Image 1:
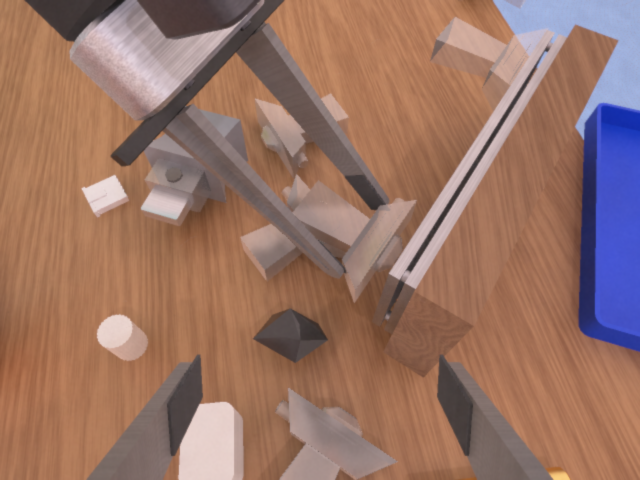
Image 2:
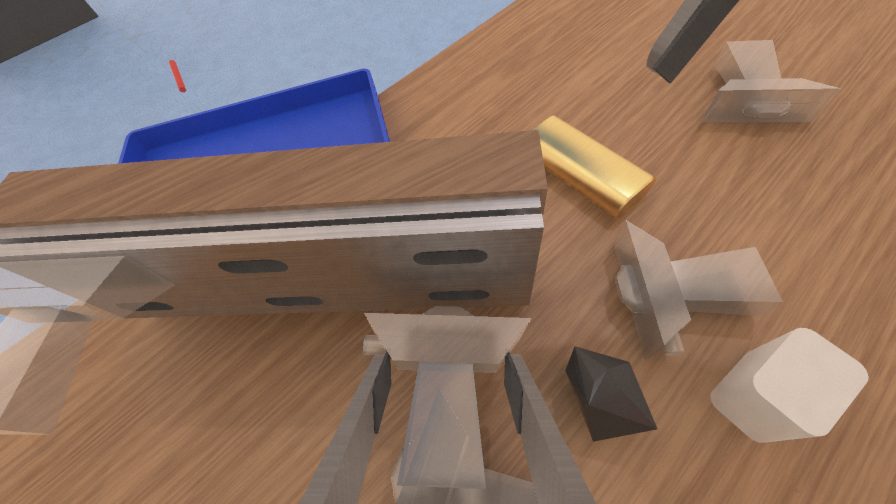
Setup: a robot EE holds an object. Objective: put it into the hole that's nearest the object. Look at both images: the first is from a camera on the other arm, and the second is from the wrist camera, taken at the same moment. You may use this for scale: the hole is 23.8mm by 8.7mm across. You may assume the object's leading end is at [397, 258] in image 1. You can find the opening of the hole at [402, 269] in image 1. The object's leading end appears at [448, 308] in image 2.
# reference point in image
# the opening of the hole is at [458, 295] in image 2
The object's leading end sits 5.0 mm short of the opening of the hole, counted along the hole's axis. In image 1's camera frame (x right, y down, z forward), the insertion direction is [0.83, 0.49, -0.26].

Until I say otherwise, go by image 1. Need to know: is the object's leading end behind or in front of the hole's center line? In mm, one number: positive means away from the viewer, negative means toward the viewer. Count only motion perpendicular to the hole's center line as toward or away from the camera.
2.0
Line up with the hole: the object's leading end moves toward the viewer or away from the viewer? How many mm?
2.0 mm toward
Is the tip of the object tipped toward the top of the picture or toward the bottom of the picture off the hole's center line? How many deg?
1° down
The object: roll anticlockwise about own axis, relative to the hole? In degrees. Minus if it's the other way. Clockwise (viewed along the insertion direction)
-7
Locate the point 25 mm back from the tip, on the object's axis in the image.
[355, 234]
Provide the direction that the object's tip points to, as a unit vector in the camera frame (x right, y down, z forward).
[0.82, 0.50, -0.27]
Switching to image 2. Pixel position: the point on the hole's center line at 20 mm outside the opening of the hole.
[458, 347]
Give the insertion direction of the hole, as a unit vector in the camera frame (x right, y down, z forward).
[0.01, -0.86, 0.51]
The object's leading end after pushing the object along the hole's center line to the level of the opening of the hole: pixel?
[448, 296]
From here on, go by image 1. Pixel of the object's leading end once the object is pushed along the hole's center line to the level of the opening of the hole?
[406, 263]
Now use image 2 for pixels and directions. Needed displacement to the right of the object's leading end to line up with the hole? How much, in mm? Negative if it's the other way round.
3.9
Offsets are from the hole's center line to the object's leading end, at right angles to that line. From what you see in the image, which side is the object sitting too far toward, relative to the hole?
The left
